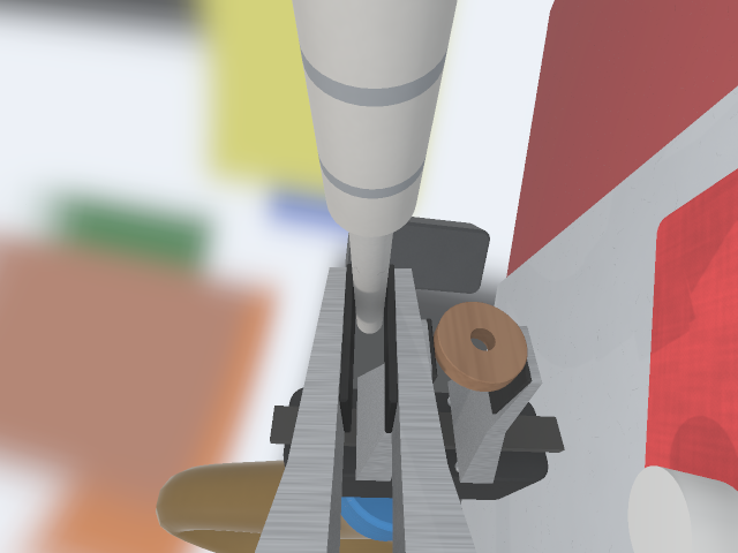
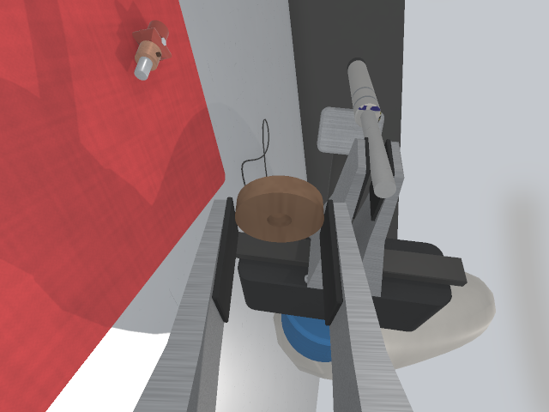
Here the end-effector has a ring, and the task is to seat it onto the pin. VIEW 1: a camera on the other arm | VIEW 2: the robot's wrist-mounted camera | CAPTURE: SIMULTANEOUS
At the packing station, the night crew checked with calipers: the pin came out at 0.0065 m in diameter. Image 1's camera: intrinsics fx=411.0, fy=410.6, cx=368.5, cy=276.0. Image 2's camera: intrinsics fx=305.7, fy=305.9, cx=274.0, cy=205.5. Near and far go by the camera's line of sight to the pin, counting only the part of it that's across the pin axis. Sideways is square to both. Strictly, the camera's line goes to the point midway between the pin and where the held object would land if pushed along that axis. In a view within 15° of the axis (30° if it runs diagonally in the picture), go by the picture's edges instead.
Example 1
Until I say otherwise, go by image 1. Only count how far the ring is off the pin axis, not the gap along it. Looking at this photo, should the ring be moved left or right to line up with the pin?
It should be moved left.
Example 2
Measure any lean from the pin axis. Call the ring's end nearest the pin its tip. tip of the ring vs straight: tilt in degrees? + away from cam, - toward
+16.0°
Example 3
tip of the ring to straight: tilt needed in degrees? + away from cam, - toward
-16.0°
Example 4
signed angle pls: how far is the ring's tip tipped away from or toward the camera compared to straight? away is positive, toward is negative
+16.0°
